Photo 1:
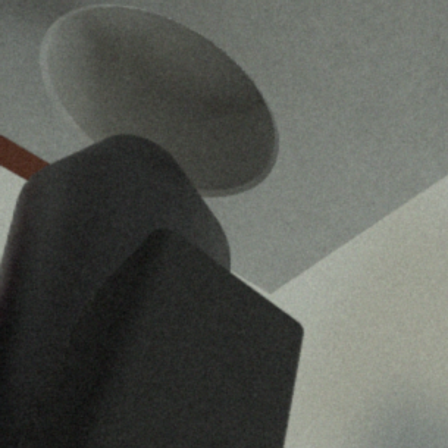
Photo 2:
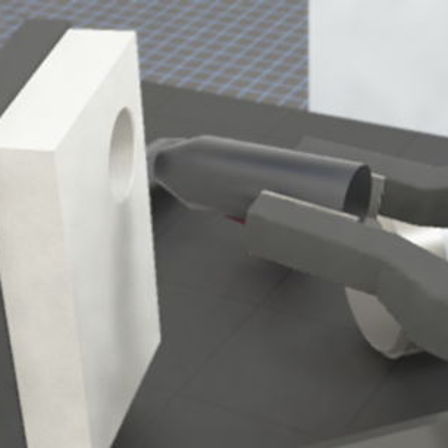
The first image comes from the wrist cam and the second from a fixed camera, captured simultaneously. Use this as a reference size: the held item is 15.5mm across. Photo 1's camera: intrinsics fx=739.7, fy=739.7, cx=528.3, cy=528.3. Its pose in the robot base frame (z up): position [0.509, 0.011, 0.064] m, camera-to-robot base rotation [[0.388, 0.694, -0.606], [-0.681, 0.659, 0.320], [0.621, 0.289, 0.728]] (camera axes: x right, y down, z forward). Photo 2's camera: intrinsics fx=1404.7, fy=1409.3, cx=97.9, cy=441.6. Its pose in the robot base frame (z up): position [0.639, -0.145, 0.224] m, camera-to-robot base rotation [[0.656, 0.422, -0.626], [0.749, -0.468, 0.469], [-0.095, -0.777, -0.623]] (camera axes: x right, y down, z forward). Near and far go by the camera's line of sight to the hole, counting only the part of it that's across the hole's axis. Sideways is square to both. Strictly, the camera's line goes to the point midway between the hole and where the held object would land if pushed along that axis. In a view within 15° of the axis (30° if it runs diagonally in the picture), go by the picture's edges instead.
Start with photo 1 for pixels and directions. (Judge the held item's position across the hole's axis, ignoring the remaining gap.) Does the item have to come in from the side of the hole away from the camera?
No
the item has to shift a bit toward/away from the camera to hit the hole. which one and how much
away, 1 mm
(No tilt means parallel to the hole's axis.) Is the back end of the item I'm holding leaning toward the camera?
Yes.
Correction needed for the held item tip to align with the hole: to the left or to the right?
Right
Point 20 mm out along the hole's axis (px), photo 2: (213,160)
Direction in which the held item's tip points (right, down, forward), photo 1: [-0.16, -0.86, 0.48]
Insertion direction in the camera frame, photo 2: [-0.95, -0.12, 0.29]
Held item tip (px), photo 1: (139,172)
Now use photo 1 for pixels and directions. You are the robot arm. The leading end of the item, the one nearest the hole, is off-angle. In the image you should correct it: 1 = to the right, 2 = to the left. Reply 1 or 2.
1
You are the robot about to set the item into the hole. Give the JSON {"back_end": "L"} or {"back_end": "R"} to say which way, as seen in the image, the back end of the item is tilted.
{"back_end": "R"}
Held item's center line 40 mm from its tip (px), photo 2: (334,198)
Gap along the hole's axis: 9 mm
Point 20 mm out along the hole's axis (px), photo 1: (120,288)
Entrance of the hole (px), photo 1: (166,114)
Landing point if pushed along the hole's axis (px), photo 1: (158,99)
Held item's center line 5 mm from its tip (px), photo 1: (133,209)
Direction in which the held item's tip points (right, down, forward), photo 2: [-0.85, -0.26, 0.46]
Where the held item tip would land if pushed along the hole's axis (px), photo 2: (122,162)
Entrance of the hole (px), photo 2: (123,155)
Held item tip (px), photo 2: (161,164)
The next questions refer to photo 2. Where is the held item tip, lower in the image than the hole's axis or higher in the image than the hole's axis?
Lower
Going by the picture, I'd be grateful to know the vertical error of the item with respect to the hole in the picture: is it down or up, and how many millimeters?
Down, 1 mm
